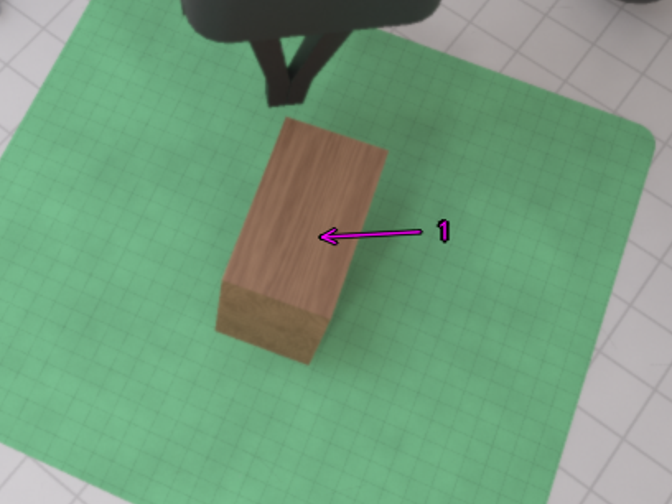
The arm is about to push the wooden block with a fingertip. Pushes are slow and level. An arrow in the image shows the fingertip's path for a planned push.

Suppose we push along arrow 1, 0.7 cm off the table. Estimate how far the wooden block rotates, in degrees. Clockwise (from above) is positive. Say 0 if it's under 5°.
-35
